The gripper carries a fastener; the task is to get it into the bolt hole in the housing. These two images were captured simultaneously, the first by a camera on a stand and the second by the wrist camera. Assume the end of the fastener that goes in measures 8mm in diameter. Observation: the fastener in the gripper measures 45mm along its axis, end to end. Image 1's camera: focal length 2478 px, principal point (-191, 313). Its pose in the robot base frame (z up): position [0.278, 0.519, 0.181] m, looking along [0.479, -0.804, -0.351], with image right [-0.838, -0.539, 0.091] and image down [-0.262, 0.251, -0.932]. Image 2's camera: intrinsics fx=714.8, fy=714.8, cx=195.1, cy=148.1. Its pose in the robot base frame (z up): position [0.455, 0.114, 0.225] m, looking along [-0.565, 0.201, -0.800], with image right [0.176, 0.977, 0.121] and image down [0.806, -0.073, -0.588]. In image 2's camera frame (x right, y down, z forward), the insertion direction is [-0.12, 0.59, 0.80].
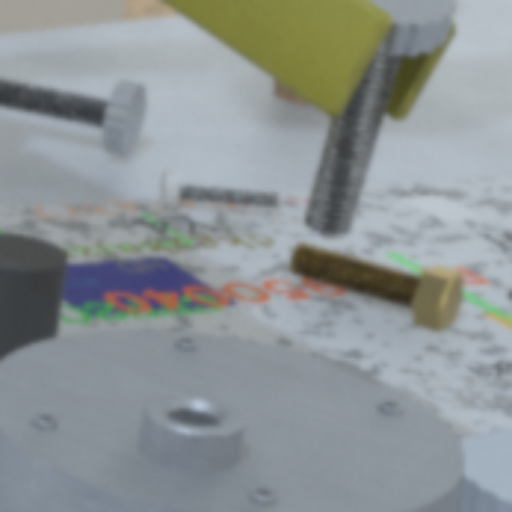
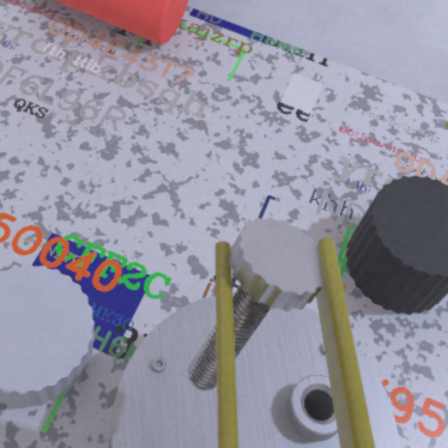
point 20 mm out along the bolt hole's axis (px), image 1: (213, 292)
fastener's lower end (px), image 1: (326, 225)
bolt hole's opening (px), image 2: (320, 403)
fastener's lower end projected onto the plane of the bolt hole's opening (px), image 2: (190, 406)
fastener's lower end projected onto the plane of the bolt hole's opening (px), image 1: (303, 360)
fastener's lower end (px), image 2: (202, 376)
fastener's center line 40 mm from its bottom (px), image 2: (273, 270)
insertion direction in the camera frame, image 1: [-0.09, 0.93, 0.35]
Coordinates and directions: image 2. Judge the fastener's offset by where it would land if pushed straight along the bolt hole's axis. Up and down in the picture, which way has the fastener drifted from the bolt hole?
Down
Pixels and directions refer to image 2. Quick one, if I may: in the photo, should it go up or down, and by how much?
Up, 2.1 mm
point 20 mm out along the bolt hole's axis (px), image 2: (341, 378)
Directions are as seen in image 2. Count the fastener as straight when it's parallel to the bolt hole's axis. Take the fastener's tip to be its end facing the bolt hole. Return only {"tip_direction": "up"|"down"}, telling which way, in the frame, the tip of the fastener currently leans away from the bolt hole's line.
{"tip_direction": "down"}
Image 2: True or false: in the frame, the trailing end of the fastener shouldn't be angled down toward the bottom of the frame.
False
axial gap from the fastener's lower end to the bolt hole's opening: 23.7 mm
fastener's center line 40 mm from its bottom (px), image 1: (385, 19)
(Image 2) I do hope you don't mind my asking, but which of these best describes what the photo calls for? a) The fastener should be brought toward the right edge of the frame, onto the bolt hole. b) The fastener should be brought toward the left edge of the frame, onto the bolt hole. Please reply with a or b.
a
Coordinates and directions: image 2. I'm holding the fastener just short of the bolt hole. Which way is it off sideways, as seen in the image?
Left.
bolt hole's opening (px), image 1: (194, 412)
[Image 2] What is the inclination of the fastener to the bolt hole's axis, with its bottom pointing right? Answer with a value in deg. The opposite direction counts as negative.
-14
